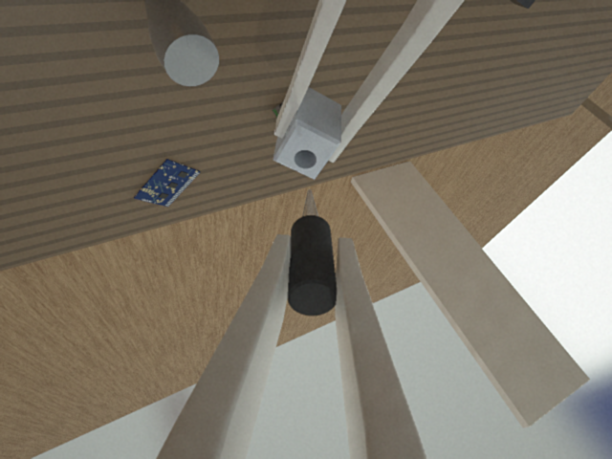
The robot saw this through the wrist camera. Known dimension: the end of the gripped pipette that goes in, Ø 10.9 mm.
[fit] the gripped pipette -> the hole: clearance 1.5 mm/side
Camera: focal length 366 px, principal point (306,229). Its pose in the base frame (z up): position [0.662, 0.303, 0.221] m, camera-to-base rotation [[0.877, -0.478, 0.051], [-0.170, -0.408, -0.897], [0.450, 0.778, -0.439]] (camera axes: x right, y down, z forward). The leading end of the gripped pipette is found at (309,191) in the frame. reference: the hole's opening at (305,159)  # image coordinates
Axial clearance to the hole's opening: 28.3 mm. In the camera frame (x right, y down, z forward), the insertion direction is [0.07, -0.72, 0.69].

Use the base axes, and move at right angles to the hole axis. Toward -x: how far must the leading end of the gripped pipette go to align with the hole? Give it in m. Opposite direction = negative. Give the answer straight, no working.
0.0034
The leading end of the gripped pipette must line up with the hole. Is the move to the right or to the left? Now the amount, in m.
0.0044 m left
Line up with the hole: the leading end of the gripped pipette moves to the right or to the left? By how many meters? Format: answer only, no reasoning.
0.0044 m left
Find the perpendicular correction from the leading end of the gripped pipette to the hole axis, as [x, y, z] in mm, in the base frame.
[-3.4, 1.5, -2.4]
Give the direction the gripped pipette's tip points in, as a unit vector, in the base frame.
[0.31, -0.51, -0.80]
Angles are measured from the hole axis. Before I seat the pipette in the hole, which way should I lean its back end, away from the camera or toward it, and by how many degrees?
Away from the camera, by 13 degrees.
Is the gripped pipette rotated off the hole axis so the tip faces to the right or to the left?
left
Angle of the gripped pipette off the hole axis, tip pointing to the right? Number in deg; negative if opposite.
-3
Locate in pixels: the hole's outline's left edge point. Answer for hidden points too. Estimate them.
(294,158)
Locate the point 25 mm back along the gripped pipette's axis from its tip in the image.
(310,214)
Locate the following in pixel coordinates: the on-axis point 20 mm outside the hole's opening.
(302,180)
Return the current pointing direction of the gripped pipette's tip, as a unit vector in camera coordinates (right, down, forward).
[-0.01, -0.56, 0.83]
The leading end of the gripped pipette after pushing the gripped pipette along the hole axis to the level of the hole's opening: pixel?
(312,161)
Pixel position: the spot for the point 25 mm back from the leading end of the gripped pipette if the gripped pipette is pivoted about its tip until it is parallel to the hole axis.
(306,223)
